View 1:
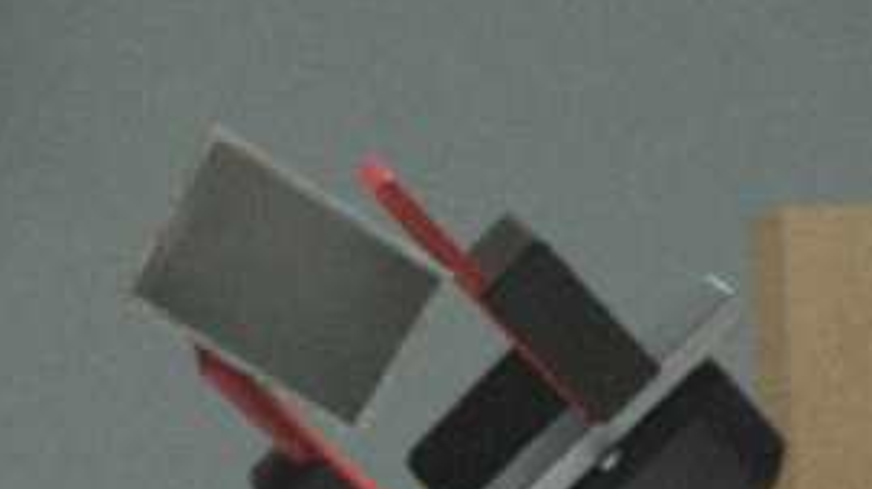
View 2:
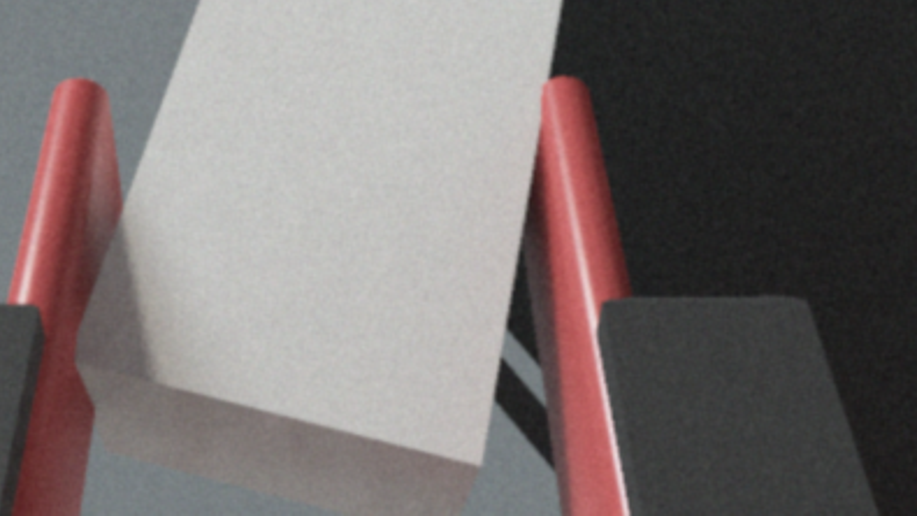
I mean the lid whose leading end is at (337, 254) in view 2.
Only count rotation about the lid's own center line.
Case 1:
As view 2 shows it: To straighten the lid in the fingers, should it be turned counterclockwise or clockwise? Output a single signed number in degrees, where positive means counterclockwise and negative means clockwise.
+14
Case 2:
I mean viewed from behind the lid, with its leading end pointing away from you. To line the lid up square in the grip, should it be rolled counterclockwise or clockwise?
Counterclockwise
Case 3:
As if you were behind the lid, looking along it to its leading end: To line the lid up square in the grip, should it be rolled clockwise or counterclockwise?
Counterclockwise
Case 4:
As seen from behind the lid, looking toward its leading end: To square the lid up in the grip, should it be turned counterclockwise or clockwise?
Counterclockwise
